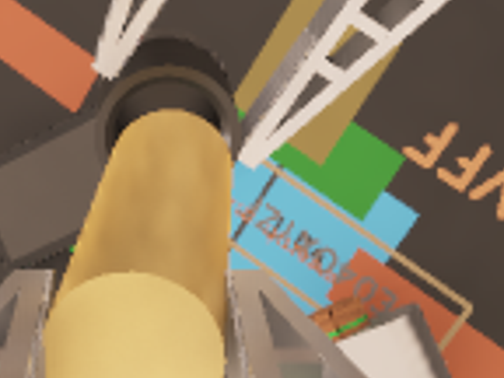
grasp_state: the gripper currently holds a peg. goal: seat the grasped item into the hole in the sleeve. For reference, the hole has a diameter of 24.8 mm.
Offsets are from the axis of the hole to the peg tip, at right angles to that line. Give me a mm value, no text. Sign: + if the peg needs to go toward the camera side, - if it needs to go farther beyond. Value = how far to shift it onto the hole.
-3.0
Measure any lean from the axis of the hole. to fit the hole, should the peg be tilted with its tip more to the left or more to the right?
left
